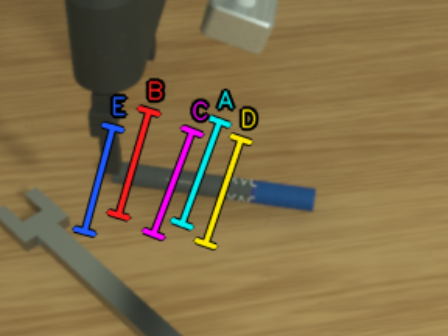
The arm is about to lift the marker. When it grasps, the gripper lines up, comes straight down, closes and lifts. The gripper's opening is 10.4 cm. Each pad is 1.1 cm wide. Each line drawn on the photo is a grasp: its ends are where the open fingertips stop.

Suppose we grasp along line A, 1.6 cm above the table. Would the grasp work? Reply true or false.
false
